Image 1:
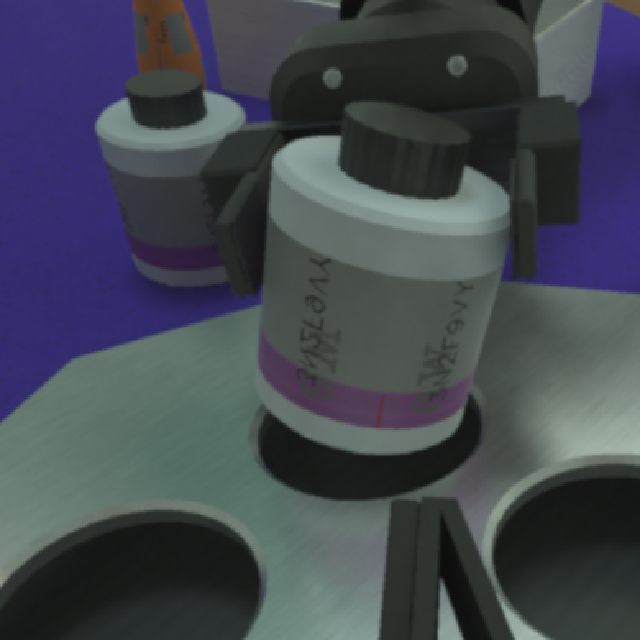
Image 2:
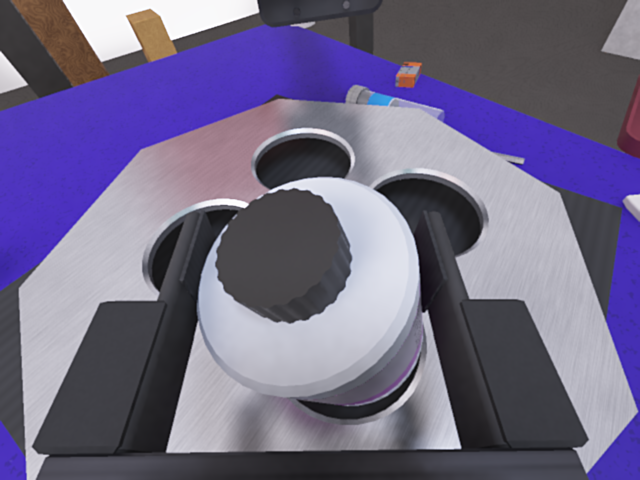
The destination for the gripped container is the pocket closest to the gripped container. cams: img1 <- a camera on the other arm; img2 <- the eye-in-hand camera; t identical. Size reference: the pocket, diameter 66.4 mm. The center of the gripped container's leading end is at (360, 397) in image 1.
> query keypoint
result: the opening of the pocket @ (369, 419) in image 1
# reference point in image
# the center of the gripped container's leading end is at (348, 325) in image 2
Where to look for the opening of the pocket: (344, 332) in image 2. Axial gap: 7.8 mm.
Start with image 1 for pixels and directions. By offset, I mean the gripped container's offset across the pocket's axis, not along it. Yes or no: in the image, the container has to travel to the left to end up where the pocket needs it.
No

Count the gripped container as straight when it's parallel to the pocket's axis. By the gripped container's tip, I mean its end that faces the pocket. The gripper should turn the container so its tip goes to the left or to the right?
So the tip goes to the right.

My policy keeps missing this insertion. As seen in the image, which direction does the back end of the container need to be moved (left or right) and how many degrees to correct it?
Left, 16 degrees

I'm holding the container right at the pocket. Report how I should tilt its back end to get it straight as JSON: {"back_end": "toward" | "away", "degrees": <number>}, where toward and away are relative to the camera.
{"back_end": "toward", "degrees": 2}

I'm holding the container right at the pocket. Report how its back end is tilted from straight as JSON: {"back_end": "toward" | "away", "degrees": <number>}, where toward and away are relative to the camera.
{"back_end": "away", "degrees": 2}
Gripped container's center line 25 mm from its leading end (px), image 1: (374, 317)
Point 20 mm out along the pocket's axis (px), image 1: (360, 361)
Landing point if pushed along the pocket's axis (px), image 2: (348, 332)
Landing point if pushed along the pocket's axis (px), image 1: (363, 419)
